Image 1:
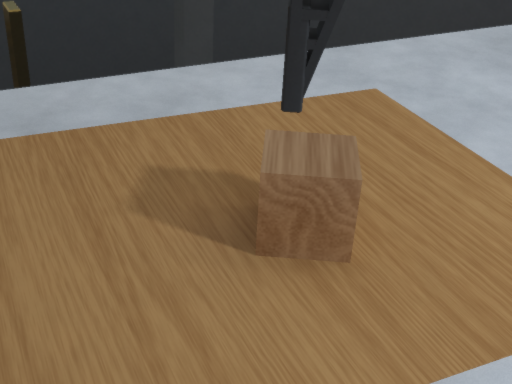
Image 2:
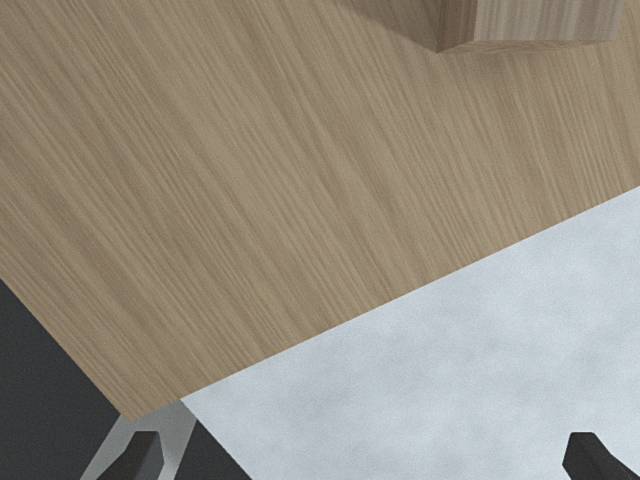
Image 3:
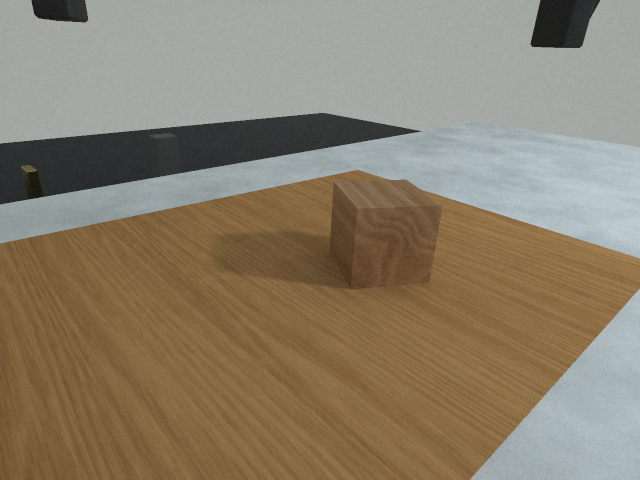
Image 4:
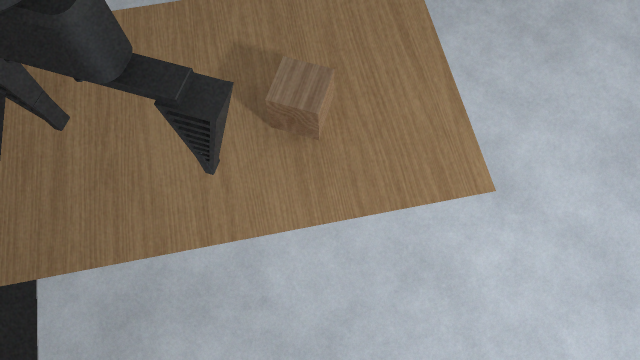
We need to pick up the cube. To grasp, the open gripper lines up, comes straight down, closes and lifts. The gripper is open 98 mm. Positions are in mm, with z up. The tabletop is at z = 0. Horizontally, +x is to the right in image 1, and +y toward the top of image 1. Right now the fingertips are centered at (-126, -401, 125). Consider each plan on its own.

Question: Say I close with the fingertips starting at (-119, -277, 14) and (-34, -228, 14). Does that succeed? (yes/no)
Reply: no

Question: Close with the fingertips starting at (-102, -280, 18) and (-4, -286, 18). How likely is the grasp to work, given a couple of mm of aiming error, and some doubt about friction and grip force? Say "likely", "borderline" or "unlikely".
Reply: likely

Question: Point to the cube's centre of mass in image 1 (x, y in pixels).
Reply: (306, 194)

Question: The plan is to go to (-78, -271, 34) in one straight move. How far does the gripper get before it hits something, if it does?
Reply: About 140 mm

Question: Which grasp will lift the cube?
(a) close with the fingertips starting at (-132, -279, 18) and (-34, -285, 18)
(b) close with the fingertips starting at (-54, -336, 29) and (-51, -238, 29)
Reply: (b)

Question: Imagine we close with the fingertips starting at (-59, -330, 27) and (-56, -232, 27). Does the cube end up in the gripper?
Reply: Yes.

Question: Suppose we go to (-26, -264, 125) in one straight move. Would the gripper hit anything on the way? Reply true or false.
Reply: false

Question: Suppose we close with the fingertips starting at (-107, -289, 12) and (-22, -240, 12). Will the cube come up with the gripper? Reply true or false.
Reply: false

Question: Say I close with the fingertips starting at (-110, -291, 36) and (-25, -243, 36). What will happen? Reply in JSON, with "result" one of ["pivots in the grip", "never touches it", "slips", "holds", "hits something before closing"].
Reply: {"result": "slips"}

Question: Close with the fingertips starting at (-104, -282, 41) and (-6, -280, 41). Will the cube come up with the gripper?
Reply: Yes
